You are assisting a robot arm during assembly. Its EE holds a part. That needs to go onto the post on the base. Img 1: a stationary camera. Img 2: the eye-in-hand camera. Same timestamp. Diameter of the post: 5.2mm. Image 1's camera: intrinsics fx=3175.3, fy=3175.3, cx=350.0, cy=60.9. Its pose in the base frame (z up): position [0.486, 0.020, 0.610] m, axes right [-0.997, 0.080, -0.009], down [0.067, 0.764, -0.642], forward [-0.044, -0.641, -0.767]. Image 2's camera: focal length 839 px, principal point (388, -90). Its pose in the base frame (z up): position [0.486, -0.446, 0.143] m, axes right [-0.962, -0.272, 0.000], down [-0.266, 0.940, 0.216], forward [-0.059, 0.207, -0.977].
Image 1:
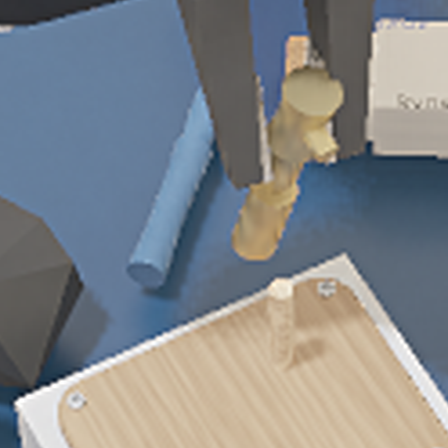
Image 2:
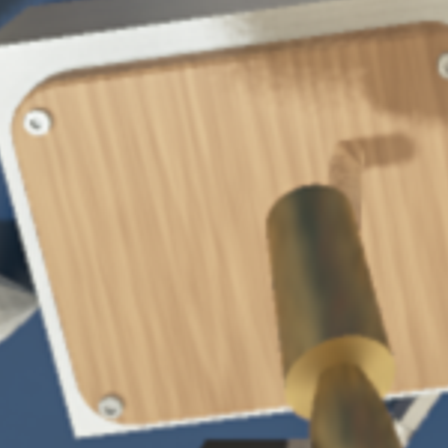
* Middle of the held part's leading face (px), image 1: (253, 242)
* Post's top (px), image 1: (281, 289)
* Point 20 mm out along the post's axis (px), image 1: (278, 233)
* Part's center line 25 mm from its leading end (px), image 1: (278, 177)
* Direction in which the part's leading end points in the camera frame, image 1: [-0.24, 0.59, 0.77]
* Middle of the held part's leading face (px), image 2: (309, 219)
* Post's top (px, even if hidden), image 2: (336, 269)
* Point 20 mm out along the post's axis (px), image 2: (324, 399)
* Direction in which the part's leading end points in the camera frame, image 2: [-0.22, -0.33, 0.92]
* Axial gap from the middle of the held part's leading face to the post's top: 5 mm
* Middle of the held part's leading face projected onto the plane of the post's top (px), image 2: (313, 193)
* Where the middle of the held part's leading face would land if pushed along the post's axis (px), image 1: (254, 257)
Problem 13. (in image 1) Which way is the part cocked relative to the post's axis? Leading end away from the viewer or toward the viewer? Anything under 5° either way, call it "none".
none
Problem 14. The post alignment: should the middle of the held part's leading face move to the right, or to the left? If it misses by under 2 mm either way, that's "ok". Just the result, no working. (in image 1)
Right
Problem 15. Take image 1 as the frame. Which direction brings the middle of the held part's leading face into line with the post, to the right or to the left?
Right
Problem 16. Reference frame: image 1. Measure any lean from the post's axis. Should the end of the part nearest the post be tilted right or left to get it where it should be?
right
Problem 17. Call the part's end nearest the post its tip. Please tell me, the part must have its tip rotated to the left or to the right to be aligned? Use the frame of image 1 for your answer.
To the right.
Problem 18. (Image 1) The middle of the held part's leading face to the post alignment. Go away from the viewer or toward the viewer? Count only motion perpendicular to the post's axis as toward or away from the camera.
Toward
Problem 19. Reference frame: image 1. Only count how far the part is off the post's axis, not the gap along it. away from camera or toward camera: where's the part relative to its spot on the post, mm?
away from camera, 9 mm
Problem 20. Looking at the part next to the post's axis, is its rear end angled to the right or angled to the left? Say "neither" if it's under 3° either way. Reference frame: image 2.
Right
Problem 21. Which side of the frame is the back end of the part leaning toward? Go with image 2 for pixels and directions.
Right
